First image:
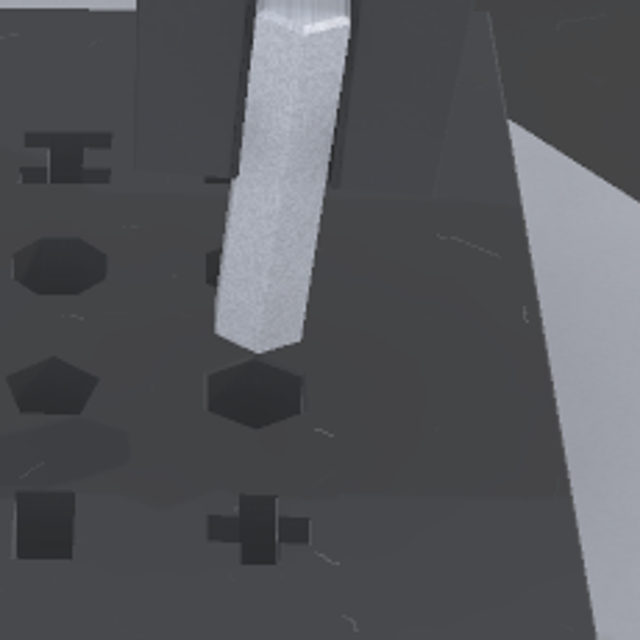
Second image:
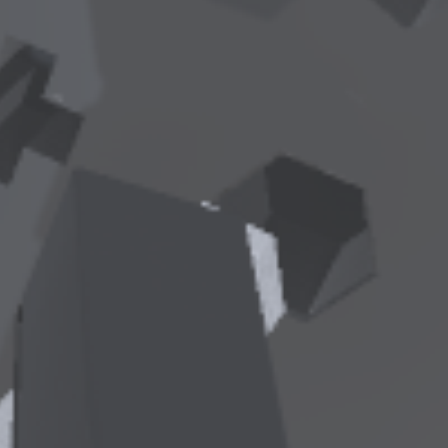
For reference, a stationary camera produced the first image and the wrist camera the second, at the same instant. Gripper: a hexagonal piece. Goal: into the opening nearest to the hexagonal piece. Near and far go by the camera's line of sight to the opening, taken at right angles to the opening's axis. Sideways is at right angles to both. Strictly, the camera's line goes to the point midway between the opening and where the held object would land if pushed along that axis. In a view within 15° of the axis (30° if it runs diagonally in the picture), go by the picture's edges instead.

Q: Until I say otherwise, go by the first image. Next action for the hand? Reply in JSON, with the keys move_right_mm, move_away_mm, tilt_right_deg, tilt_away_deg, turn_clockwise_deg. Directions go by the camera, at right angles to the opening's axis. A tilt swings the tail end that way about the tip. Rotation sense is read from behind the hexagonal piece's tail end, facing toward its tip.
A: {"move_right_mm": 0.0, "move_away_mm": 3.1, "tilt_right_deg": -5, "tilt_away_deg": 4, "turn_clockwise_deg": -1}
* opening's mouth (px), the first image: (254, 391)
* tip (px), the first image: (257, 324)
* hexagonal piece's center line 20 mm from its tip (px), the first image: (279, 170)
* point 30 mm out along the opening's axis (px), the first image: (262, 152)
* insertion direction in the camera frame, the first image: [0.04, 0.83, 0.55]
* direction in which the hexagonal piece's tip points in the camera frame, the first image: [-0.04, 0.79, 0.61]
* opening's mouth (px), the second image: (293, 237)
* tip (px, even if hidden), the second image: (217, 271)
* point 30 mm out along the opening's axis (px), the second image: (195, 405)
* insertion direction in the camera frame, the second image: [0.28, -0.34, 0.90]
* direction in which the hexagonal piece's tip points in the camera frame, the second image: [0.36, -0.38, 0.85]
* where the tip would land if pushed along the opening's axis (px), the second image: (252, 217)
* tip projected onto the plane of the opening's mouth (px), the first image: (254, 410)

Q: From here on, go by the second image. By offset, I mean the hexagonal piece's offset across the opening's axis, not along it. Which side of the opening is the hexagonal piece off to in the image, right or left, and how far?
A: Left, 3 mm

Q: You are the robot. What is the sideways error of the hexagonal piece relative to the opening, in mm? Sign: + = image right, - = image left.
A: -3 mm
